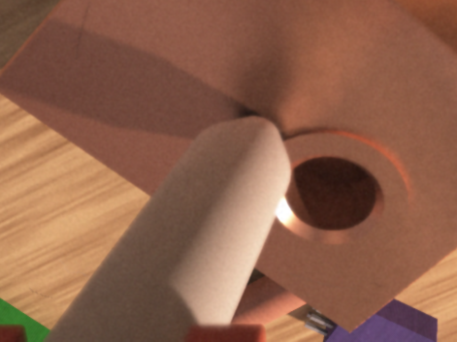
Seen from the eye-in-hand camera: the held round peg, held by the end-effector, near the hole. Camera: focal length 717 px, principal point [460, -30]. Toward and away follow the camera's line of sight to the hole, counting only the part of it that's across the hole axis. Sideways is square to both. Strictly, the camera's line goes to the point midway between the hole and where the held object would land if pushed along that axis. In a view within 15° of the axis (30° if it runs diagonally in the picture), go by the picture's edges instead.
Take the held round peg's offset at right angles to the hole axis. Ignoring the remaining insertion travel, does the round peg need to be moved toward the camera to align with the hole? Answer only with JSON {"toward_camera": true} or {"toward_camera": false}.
{"toward_camera": false}

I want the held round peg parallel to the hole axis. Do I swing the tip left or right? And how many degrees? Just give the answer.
Left, 3°

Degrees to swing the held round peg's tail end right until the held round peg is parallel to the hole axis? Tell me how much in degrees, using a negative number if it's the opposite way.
3

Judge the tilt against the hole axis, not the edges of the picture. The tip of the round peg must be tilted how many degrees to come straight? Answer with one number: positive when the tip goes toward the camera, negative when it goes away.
+7°

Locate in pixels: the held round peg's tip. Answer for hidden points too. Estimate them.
[255, 139]

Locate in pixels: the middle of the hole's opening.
[328, 200]

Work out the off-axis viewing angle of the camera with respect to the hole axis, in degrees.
41°

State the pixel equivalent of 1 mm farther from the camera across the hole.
3.9

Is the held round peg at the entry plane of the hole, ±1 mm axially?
Yes

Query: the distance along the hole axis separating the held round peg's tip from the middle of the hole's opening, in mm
1 mm

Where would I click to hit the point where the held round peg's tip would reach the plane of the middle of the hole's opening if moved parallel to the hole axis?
[256, 136]
